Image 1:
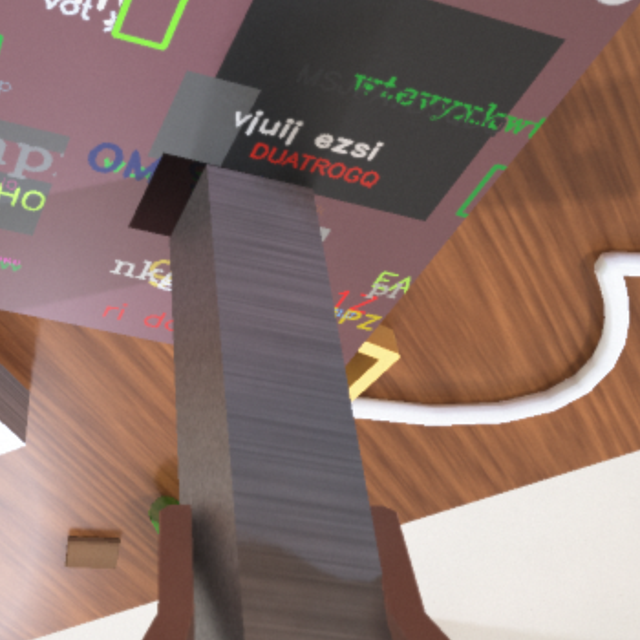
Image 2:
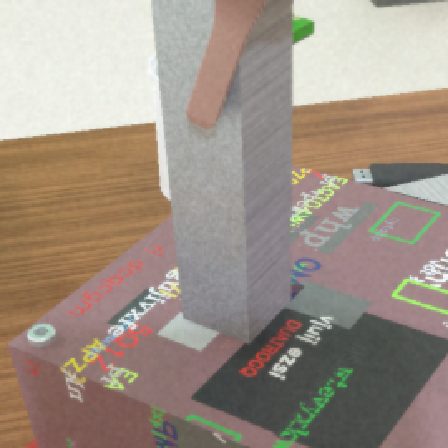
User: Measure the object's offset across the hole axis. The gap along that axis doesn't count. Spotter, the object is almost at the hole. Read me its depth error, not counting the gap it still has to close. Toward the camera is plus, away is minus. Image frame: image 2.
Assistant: +5.8 mm
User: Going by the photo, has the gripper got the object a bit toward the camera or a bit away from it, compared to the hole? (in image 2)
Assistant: A bit toward the camera, 5.8 mm.
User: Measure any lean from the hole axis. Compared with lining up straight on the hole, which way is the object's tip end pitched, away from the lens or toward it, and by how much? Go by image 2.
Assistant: Away from the lens, 2°
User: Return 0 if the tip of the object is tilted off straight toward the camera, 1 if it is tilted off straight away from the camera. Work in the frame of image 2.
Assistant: 1
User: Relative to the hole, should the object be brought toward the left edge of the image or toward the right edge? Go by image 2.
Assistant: It should be brought toward the right edge.
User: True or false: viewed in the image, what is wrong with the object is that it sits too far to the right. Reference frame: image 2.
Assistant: False
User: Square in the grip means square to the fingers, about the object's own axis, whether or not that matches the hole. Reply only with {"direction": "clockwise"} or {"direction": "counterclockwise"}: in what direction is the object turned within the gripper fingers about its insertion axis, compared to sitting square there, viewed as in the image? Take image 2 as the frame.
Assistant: {"direction": "clockwise"}
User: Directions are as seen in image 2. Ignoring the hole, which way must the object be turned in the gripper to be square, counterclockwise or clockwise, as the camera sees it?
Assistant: It must be turned counterclockwise in the gripper.
